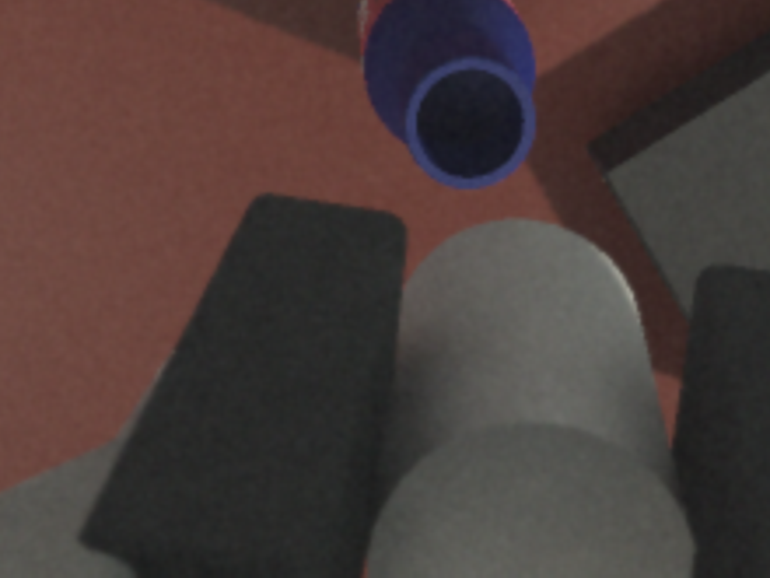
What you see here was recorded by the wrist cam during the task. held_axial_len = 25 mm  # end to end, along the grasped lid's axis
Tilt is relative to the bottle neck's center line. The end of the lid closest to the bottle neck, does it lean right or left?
It leans right.
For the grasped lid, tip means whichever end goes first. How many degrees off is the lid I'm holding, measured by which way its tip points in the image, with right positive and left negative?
8°
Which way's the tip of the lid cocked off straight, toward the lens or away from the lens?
Toward
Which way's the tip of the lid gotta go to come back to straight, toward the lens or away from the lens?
Away
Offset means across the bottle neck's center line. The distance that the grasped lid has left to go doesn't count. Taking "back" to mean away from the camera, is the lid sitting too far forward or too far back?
too far back
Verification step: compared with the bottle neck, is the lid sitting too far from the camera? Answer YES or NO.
YES
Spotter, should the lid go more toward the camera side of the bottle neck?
Yes
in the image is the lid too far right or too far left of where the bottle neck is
too far left
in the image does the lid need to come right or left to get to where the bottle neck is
right
